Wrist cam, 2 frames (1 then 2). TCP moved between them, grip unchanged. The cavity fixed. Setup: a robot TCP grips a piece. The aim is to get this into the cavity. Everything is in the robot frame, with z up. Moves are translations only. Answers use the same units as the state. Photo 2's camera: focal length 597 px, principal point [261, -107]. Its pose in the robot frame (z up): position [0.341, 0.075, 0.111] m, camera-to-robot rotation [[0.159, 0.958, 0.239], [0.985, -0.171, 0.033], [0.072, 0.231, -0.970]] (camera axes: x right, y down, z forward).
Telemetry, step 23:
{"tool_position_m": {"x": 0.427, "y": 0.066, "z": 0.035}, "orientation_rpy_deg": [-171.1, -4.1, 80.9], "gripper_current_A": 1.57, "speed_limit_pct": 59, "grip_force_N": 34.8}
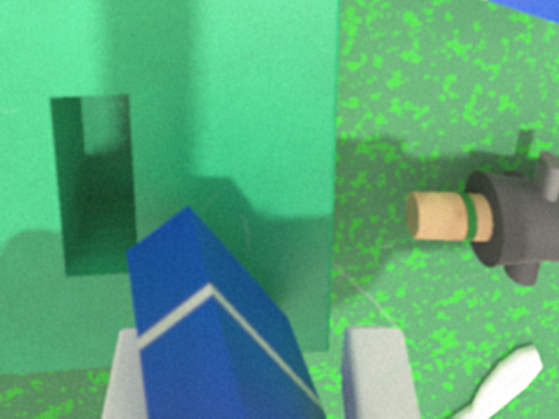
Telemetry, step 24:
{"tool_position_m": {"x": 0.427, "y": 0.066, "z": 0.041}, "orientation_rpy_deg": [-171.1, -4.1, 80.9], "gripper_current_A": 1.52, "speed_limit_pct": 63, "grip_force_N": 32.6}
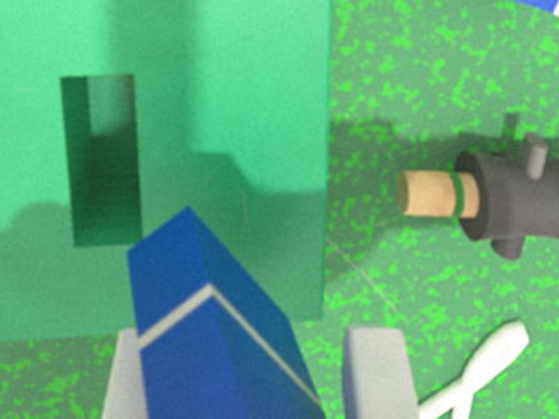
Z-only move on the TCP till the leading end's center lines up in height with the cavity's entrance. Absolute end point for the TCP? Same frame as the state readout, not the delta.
{"x": 0.427, "y": 0.066, "z": 0.030}

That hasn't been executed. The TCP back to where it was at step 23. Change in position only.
{"x": 0.000, "y": 0.000, "z": -0.006}
